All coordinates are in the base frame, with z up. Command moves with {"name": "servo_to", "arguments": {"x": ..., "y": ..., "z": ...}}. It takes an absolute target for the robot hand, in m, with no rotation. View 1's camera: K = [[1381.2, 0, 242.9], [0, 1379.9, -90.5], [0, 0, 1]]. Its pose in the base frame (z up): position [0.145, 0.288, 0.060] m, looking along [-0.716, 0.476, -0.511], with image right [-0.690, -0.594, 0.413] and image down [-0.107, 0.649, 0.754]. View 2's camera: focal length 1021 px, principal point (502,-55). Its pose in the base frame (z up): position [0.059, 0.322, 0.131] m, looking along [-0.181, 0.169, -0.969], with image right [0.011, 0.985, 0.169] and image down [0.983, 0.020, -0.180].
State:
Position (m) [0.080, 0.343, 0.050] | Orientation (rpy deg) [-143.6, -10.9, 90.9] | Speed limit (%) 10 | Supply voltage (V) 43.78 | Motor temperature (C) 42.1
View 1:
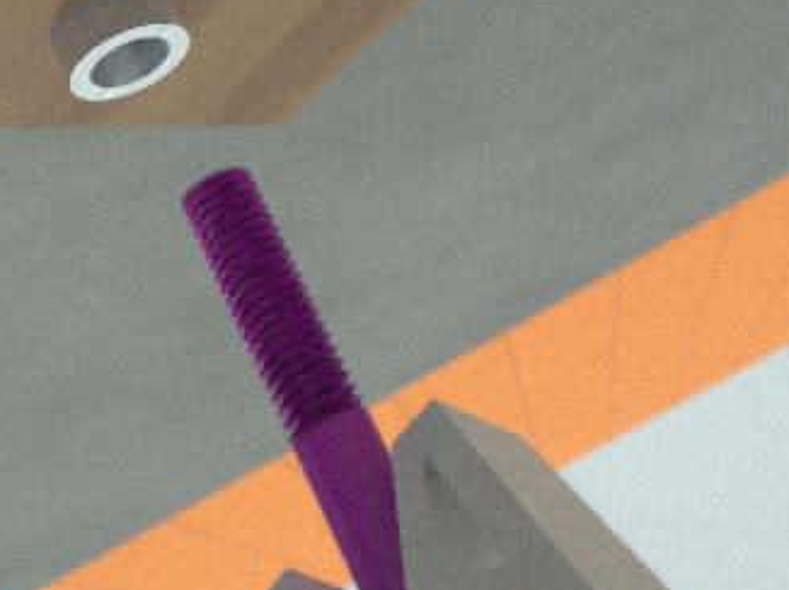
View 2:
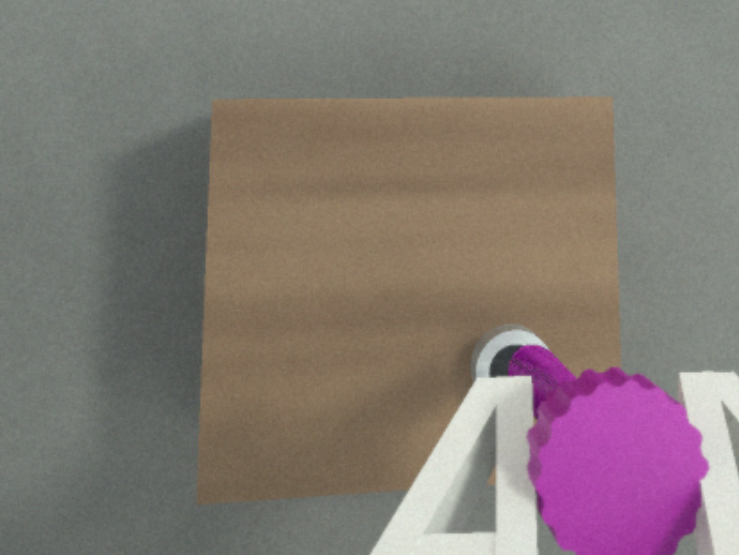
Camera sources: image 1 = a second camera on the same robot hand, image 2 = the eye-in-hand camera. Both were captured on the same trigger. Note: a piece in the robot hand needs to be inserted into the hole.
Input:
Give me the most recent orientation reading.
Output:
[-143.6, -10.9, 90.9]
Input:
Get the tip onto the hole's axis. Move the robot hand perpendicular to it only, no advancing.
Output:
{"name": "servo_to", "arguments": {"x": 0.082, "y": 0.343, "z": 0.050}}
